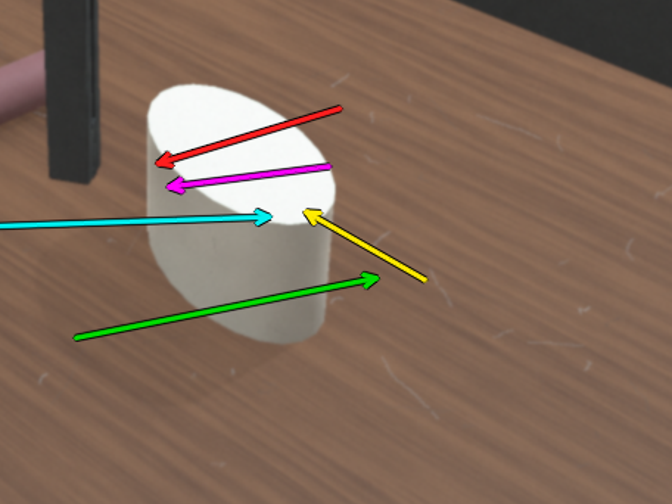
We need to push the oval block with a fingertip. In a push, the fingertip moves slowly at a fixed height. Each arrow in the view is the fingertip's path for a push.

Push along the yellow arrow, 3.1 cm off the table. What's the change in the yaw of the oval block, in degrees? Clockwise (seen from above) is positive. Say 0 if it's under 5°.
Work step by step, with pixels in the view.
The push goes from [424, 279] to [306, 212].
In the view, it goes mostly left.
The center of mass is at [235, 208]. Projected to the push's height, it's at [237, 168].
The push's line passes through the center of mass.
Pushing left, through the center of mass, slides it with almost no turn.
Answer: 0
